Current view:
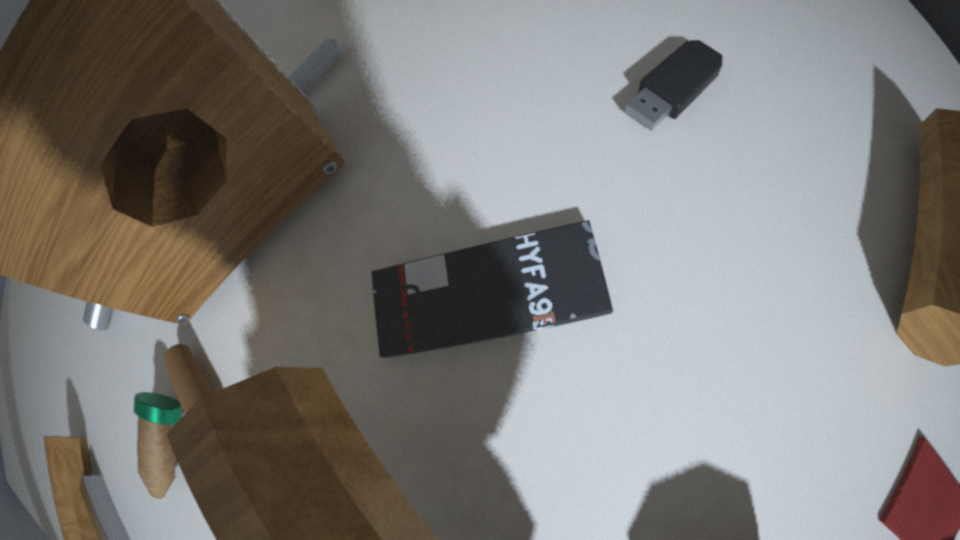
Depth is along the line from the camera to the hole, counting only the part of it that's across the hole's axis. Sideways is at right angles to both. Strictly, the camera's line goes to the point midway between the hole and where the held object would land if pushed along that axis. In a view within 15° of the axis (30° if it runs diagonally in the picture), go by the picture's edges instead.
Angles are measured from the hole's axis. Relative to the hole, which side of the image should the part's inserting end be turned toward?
Right
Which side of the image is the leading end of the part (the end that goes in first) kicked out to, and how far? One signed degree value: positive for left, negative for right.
2°
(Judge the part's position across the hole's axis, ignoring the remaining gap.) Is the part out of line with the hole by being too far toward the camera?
No
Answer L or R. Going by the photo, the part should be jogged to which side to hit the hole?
L
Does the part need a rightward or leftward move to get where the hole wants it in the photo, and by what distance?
Leftward, 6 mm
